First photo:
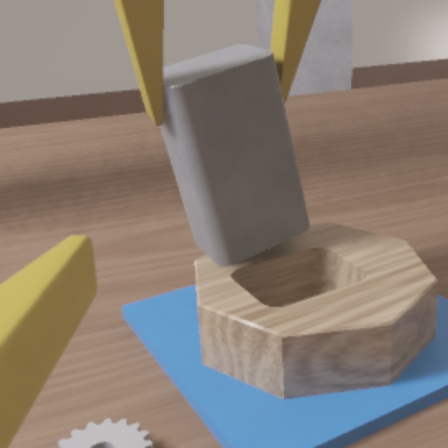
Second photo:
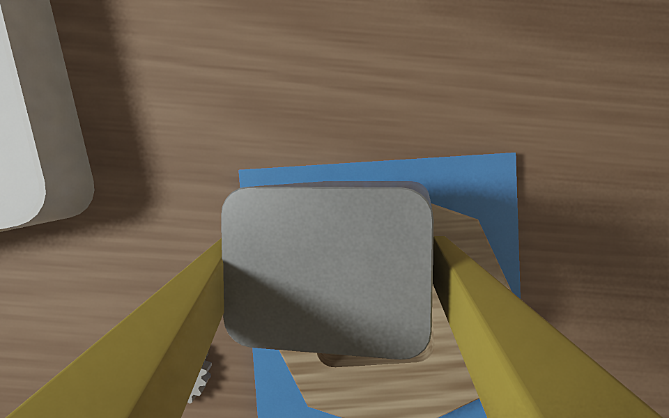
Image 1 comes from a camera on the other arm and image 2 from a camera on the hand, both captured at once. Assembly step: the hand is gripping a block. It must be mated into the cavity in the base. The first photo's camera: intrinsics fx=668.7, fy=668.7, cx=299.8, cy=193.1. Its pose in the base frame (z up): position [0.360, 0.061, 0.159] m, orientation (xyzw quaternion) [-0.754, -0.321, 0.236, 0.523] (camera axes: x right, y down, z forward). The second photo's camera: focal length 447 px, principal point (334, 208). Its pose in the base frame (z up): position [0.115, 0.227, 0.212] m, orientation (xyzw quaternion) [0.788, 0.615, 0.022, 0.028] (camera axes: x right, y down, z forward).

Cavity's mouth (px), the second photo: (373, 319)

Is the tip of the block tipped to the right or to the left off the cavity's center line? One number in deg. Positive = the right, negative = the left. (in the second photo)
11.5

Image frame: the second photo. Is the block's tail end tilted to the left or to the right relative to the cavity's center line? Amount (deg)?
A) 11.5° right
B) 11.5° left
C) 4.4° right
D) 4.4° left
B
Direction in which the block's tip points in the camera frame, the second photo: [0.20, -0.08, 0.98]
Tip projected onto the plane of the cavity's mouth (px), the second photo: (367, 226)
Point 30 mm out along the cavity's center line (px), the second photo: (381, 347)
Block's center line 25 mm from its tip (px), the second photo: (359, 236)
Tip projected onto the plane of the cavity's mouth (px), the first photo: (252, 243)
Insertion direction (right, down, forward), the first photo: [0.02, 0.94, 0.34]
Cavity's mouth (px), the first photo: (298, 274)
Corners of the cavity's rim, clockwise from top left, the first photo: (224, 272), (320, 244), (373, 276), (270, 311)
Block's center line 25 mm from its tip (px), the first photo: (239, 185)

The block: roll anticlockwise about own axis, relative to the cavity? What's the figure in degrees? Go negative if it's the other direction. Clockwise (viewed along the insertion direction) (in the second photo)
-3.6

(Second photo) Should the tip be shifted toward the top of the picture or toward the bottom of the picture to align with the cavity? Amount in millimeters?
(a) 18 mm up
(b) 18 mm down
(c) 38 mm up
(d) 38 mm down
d
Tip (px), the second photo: (368, 227)
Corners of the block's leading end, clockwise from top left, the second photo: (310, 181), (429, 181), (428, 276), (310, 271)
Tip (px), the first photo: (252, 234)

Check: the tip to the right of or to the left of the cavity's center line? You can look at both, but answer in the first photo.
Left
